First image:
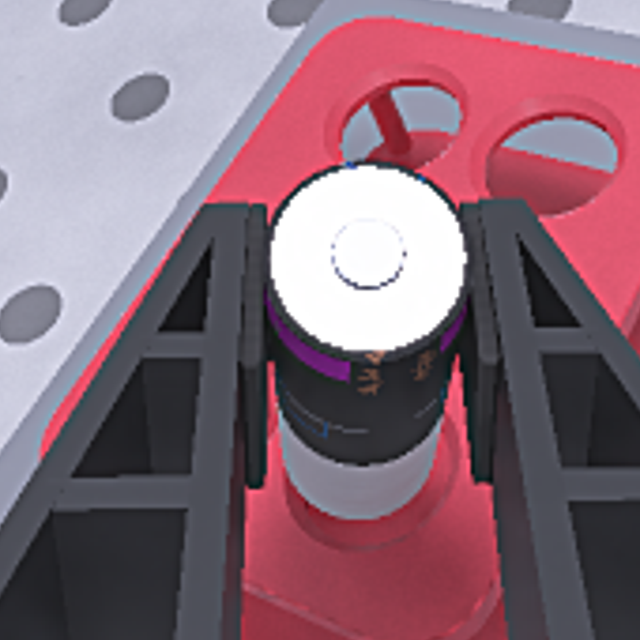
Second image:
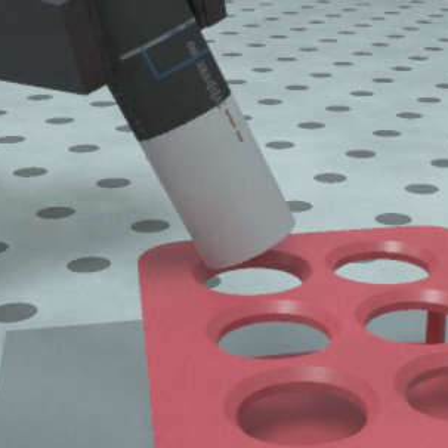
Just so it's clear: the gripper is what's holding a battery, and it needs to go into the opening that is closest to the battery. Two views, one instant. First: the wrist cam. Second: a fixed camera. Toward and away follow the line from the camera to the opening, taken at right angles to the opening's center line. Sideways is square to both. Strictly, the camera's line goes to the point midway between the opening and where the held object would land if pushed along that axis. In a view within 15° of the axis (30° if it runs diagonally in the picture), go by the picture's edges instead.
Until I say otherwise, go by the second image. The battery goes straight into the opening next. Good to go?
Not yet. Tilt the battery's top 25° right and 3° toward the camera, pivoting on its bottom. Then slide it straight in.
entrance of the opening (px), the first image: (371,464)
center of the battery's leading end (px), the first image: (358,440)
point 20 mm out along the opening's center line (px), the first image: (325,385)
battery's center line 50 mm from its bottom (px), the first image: (364,322)
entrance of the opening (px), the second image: (252,270)
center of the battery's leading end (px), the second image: (251,244)
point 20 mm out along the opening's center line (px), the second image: (249,179)
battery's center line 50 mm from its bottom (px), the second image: (131,15)
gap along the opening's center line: 6.1 mm
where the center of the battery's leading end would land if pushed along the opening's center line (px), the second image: (252,270)
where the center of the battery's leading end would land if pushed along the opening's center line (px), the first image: (371,463)
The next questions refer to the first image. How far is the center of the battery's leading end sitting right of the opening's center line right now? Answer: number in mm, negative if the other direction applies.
0.1
